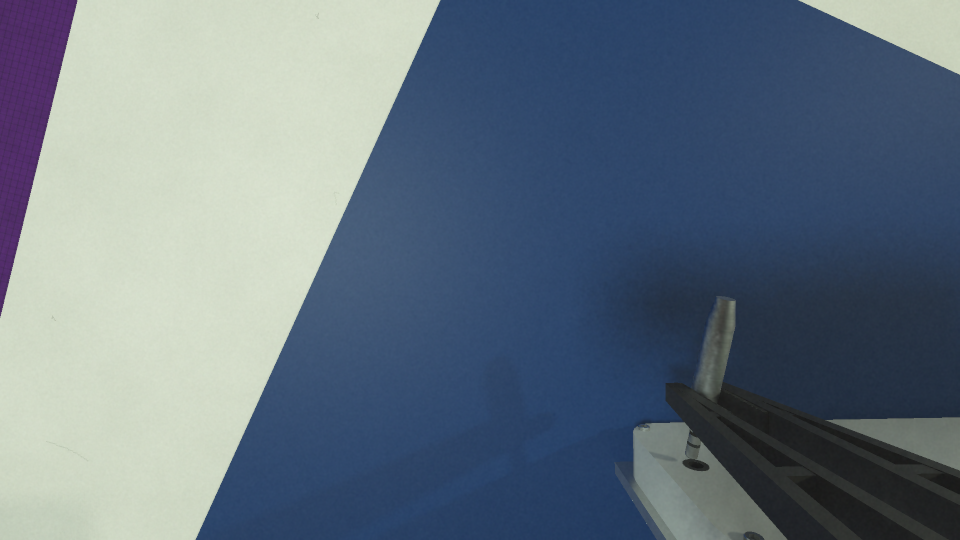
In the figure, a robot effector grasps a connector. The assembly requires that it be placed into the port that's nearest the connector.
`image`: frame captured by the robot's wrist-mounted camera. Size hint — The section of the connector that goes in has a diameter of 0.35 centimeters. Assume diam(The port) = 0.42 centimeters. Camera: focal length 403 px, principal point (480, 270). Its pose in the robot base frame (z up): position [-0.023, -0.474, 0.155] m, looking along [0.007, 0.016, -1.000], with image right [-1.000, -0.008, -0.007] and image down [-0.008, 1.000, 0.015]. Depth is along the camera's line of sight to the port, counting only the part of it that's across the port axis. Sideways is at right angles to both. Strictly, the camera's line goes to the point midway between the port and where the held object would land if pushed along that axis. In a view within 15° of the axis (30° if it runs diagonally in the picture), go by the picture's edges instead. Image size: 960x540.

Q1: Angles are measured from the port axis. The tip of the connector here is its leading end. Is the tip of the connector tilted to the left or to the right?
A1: The tip is tilted to the left.
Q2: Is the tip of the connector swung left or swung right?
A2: It's swung left.
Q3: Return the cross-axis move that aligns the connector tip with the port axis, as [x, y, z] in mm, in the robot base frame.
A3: [-1.0, 0.0, 0.9]
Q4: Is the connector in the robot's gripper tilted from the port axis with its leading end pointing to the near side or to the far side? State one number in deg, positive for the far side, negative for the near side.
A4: 7.1
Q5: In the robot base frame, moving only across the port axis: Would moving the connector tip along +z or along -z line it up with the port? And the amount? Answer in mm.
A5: +z, 0.9 mm
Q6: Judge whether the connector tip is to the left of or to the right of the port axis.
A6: Left
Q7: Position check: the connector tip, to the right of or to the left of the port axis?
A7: Left
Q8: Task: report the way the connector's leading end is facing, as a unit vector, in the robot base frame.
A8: [0.08, 0.98, -0.19]
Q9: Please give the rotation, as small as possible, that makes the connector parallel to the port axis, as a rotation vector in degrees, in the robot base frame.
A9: [11, 0, 6]
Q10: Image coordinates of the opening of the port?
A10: (695, 465)
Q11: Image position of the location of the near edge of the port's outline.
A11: (695, 468)
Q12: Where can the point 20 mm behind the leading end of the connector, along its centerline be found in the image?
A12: (704, 396)
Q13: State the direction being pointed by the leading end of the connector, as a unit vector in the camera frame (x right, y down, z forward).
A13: [-0.08, 0.97, 0.21]
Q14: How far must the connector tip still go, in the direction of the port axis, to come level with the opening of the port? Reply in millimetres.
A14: 2.1 mm
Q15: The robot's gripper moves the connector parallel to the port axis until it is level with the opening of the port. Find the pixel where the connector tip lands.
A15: (690, 463)
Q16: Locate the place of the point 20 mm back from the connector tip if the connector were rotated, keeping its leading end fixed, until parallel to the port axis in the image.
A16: (689, 390)
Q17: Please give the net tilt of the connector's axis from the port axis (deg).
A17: 12.7°
